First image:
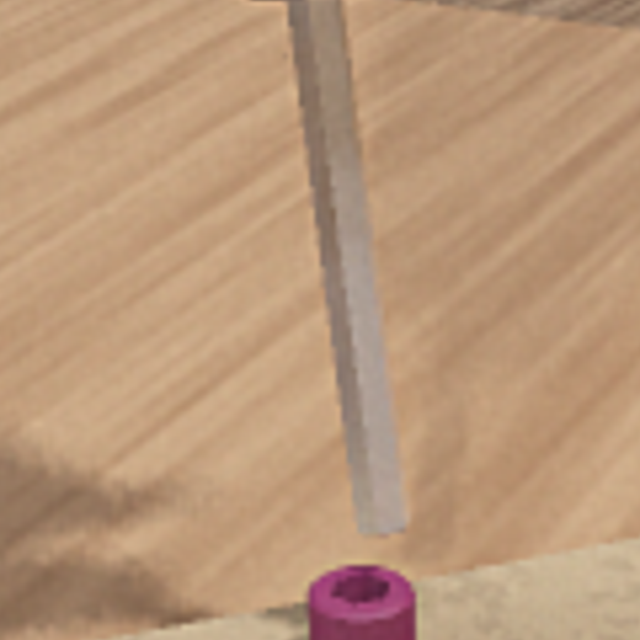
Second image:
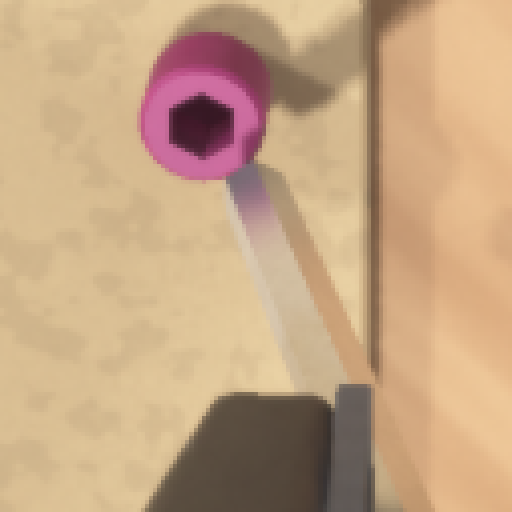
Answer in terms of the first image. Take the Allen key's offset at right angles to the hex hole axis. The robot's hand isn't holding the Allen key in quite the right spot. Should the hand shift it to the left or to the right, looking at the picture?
It should shift it to the left.
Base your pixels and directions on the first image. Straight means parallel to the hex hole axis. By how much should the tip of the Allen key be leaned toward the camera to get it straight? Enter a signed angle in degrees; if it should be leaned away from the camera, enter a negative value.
-12°
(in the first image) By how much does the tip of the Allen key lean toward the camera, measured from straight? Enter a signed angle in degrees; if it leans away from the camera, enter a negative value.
12°
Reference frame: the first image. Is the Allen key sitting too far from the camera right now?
Yes
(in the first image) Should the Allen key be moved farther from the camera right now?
No
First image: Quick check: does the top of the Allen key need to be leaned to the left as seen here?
No.
